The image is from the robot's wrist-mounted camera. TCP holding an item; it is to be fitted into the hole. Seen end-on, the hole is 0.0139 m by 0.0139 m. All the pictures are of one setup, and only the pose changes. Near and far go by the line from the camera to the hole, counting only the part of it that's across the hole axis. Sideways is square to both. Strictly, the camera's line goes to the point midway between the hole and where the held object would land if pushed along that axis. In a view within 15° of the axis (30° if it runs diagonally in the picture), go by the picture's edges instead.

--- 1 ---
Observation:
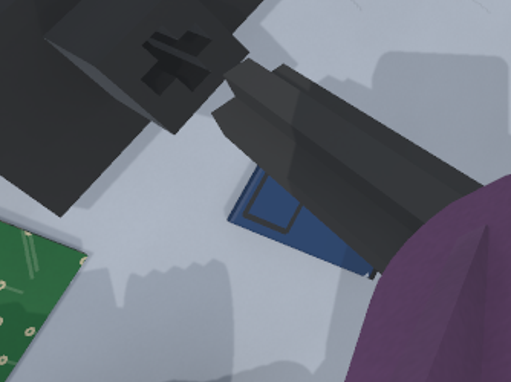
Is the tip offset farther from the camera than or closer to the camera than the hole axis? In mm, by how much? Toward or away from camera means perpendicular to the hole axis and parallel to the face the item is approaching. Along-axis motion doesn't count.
1.8 mm farther

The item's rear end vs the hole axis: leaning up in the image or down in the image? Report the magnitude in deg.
5° down

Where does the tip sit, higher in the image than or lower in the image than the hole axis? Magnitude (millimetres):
0.6 mm lower
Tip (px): [252, 97]

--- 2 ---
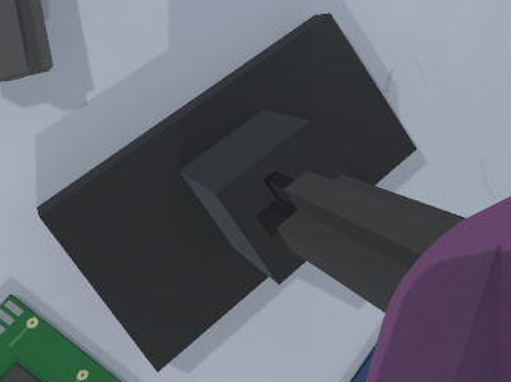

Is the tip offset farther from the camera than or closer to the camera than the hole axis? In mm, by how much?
0.0 mm

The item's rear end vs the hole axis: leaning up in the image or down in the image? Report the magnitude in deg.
0°

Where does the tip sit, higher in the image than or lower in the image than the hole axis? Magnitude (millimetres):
0.0 mm
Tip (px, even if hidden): [315, 210]

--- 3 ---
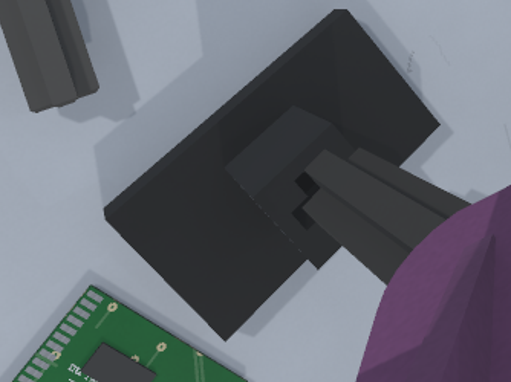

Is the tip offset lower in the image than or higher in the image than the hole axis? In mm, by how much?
7.5 mm higher

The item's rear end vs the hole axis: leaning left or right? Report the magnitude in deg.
0°

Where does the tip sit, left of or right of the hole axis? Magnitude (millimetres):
4.6 mm left
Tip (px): [338, 185]
